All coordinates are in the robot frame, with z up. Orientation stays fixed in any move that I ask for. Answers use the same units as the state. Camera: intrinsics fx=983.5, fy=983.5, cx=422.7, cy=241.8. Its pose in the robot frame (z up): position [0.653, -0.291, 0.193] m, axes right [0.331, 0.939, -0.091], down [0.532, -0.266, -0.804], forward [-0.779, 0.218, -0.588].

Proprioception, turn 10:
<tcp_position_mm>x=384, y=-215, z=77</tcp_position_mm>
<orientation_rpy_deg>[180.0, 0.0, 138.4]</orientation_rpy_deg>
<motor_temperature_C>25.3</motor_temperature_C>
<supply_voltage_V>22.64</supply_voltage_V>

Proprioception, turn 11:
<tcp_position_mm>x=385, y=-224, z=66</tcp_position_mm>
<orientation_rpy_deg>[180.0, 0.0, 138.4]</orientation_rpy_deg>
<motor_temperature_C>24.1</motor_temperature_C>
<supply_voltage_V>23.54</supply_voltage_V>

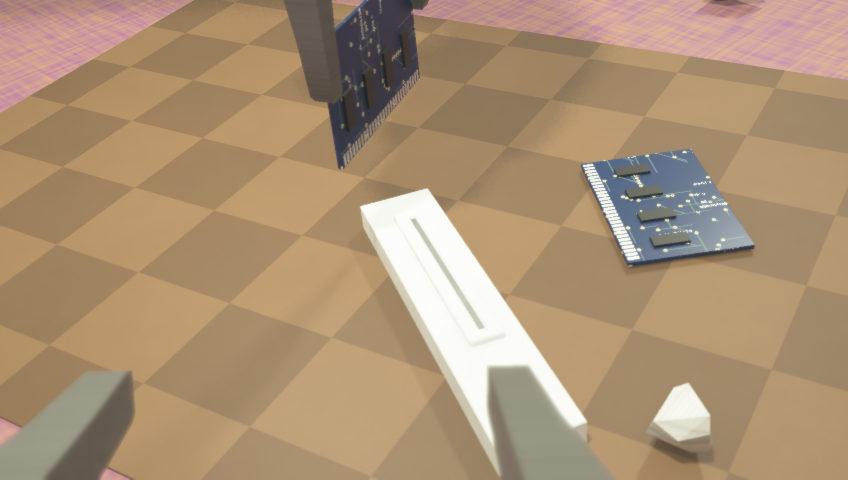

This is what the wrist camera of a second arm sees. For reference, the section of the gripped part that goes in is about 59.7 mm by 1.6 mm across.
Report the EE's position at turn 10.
x=384, y=-215, z=77
